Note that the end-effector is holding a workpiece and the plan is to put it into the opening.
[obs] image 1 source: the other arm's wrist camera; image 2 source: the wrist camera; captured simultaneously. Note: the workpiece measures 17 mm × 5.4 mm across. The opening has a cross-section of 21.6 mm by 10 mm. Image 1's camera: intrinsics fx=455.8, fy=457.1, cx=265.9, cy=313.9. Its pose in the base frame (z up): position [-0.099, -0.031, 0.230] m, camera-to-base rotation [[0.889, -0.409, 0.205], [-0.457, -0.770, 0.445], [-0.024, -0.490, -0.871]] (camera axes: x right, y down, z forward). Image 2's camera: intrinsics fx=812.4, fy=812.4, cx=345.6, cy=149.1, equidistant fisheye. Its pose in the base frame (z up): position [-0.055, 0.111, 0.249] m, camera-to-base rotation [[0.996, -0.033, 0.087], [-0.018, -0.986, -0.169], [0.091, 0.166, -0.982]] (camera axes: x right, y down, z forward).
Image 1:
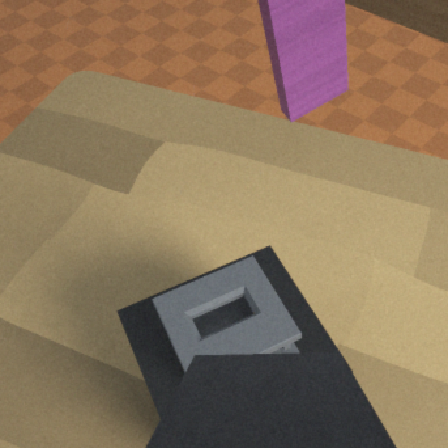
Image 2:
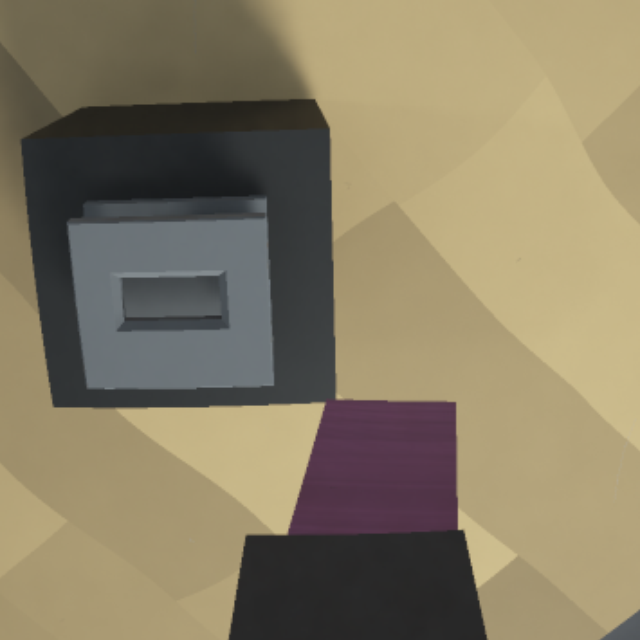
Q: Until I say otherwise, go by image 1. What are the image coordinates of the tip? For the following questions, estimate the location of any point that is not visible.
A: (314, 101)
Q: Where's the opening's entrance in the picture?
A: (222, 312)
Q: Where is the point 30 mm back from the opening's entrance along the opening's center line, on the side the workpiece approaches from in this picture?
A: (211, 264)
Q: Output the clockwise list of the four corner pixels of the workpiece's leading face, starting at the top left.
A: (284, 112), (336, 82), (345, 91), (292, 121)
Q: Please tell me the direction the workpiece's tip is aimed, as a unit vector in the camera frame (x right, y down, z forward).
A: [0.19, 0.38, 0.90]
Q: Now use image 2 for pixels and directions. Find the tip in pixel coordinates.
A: (391, 416)
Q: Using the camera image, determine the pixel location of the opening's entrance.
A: (169, 301)
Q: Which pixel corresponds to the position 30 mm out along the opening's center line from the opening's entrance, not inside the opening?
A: (150, 358)
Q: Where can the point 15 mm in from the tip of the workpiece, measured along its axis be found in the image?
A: (383, 478)
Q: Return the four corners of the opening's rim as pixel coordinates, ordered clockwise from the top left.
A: (118, 280), (218, 278), (221, 321), (122, 323)
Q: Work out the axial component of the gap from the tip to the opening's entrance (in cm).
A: 6.82
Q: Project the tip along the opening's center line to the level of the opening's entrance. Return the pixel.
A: (345, 263)
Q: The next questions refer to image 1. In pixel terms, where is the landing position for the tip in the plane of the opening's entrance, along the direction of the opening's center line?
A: (302, 258)
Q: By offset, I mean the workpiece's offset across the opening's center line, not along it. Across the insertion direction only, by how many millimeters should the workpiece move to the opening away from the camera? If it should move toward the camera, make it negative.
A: -22.2 mm
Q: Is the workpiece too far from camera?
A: Yes
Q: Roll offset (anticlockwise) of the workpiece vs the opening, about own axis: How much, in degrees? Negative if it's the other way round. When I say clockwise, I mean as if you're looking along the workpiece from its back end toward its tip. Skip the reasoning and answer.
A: 0
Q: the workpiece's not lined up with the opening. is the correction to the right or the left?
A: to the left
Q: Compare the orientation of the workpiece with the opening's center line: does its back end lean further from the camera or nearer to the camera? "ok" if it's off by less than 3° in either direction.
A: nearer
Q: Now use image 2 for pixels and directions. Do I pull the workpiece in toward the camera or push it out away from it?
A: Push it out away from the camera, 10.6 mm.
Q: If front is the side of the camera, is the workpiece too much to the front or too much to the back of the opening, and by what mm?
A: Too much to the front, 10.6 mm.
